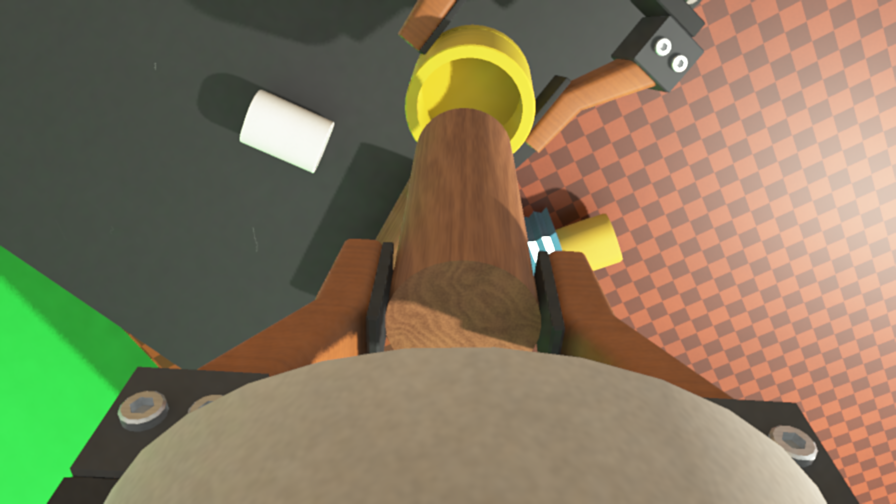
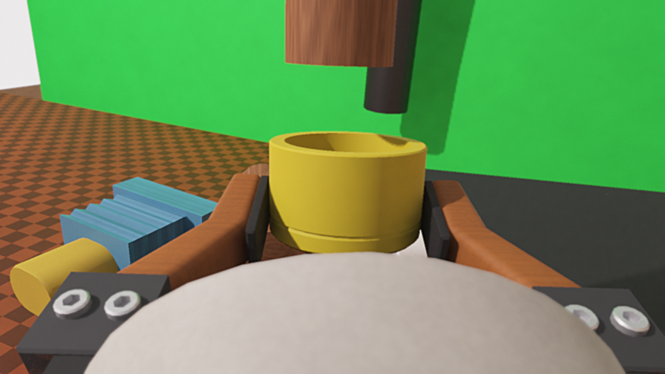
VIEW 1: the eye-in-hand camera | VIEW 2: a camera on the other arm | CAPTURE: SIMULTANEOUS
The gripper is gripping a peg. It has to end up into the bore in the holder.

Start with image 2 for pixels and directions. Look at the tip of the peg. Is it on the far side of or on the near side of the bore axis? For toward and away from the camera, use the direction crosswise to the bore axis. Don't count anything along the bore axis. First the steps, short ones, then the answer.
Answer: Image 2: tip at (338, 64), bore at (347, 141)
Image 1: tip at (463, 154), bore at (469, 110)
Let g be the gap along the axis, d the offset away from image 2's camera, and s the offset to the right in image 2
s ≈ -3.0 mm
In image 2 it looks 19.5 mm out along the axis: 0.99 g + 0.15 d = 19.5
In image 1 it looks 12.3 mm out along the axis: 0.36 g + 0.73 d - 0.58 s = 12.3
Solving: g = 18.9 mm, d = 5.1 mm
Answer: far side
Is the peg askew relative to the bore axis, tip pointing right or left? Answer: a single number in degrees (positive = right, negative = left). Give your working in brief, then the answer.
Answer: Tip at (338, 64)
10 mm back along its center line: (340, 22)
If it were straight, that would be at (340, 22)
The difference has a component of 0.1 px right
At about 4.01 px/mm, that's 0.1 / 4.01 = 0.0 mm
Its back end leans asin(0.0 / 10) = 0° that way
Answer: 0
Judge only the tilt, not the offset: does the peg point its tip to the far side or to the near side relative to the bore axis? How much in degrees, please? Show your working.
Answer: If it were straight, the peg would be seen about 91° from end-on
It's seen about 88° from end-on
Its back end leans 91 - 88 = 3° to the near side, so its tip points to the far side
Answer: far side, 3°
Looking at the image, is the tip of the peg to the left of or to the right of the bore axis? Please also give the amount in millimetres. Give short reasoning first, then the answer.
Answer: Tip at (338, 64), bore at (347, 141)
Gap along the axis ≈ 19.0 mm
Pushed straight in, it lands at (336, 138)
Its miss has a component of 11.7 px left
Scale that way ≈ 3.85 px/mm
Offset = 11.7 / 3.85 = 3.0 mm
Answer: left, 3.0 mm
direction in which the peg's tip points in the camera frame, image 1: [0.02, -0.52, 0.85]
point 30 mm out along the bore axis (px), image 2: (353, 16)
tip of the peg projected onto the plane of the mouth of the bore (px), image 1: (465, 128)
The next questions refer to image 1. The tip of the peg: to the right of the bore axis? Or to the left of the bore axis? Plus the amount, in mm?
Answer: left, 0.7 mm
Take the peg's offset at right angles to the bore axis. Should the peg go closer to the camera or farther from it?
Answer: Closer
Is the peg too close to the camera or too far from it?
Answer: Too far
